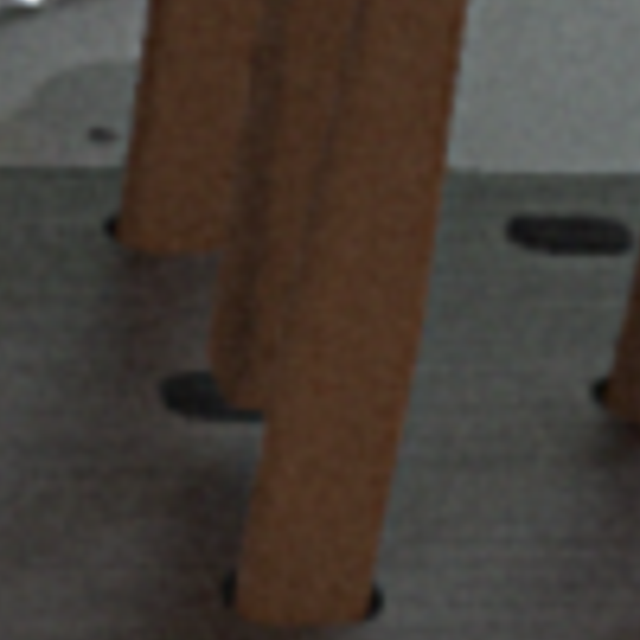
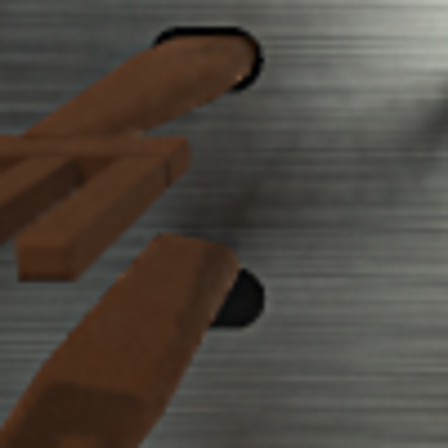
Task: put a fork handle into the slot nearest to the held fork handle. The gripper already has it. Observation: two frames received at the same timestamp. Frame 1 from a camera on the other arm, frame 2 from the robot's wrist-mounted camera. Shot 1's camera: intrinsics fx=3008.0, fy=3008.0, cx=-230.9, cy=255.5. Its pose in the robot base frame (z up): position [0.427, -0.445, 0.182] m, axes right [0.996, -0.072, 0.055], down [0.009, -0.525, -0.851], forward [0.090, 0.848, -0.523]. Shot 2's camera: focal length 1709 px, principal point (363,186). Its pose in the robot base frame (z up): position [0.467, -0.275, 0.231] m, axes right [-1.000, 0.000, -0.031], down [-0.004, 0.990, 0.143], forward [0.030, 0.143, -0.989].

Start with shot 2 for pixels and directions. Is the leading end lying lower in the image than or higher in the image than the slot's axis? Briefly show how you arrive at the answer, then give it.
Leading end at (197,253), slot at (209,298)
Gap along the axis ≈ 3.6 mm
Pushed straight in, it lands at (201,248)
Its miss has a component of 50.0 px up in the image
Scale that way ≈ 8.47 px/mm
Offset = 50.0 / 8.47 = 5.9 mm
=> higher

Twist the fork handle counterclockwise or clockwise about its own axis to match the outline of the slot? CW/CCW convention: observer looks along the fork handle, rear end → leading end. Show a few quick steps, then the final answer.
Across its leading end, its midline runs from (169,248) to (224,259)
Matched to the slot, that would run from (169,253) to (224,254)
So it's rolled about 11° clockwise
=> counterclockwise
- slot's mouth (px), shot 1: (231,396)
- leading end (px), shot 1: (261,400)
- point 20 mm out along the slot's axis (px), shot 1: (263,198)
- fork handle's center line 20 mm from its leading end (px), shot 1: (295,197)
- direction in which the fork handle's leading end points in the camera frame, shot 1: [-0.05, 0.85, 0.52]
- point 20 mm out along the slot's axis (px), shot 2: (186,338)
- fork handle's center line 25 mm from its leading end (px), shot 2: (165,299)
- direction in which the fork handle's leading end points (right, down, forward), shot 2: [0.03, -0.14, 0.99]
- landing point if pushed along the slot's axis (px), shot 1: (255,435)
